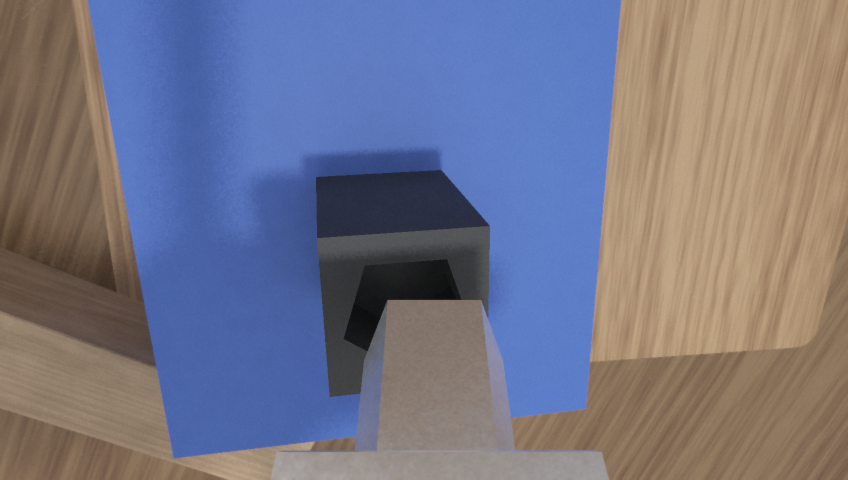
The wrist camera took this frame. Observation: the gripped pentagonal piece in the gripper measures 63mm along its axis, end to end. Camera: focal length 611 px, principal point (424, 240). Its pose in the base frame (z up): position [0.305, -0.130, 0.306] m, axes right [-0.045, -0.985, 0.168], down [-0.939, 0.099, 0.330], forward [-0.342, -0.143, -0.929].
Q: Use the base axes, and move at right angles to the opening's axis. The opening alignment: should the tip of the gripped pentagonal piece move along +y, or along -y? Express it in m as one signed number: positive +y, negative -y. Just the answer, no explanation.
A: 0.004
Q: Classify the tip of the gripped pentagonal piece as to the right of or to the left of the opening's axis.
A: right
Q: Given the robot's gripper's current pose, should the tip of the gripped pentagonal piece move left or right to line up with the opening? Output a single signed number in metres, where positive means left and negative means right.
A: 0.003
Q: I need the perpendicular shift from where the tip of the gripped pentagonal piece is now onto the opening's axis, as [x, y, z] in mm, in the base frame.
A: [0.6, 3.7, 0.0]
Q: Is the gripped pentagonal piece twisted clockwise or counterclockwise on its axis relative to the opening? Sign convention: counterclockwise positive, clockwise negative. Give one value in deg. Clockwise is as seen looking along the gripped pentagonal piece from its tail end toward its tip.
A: 1
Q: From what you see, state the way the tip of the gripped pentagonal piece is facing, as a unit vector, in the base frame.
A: [0.29, -0.17, -0.94]
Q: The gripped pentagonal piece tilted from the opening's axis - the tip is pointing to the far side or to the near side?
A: near side
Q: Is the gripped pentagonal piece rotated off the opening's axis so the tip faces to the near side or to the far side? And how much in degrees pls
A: near side, 14 degrees
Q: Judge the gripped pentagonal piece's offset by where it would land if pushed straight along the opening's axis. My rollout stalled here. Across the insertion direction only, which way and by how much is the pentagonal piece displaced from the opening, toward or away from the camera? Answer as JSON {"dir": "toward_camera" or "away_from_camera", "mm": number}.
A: {"dir": "away_from_camera", "mm": 1}
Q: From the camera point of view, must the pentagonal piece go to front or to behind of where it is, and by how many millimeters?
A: To front, 1 mm
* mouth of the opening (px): (407, 313)
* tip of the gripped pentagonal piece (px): (433, 344)
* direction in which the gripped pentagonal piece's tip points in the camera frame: [0.00, -0.60, 0.80]
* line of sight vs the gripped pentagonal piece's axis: 46 degrees
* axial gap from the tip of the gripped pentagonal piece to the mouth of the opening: 0.016 m
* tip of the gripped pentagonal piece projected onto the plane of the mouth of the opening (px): (422, 314)
